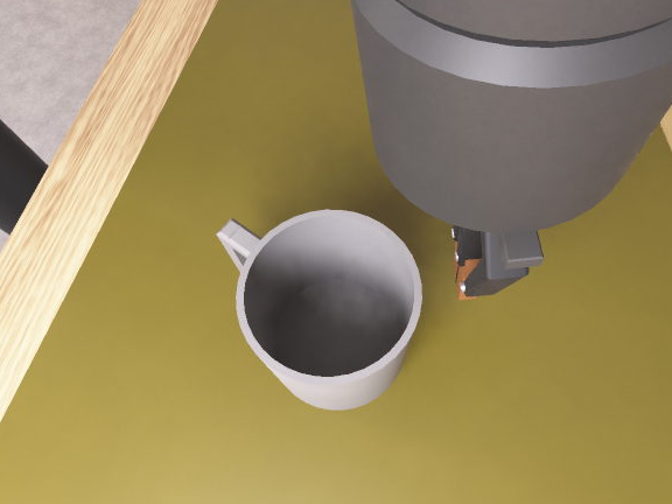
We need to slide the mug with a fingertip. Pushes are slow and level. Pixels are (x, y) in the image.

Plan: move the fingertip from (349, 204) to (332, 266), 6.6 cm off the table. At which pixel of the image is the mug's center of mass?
(327, 316)

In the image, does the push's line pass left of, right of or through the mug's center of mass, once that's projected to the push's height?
Through it

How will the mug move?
It slides along with almost no turn.
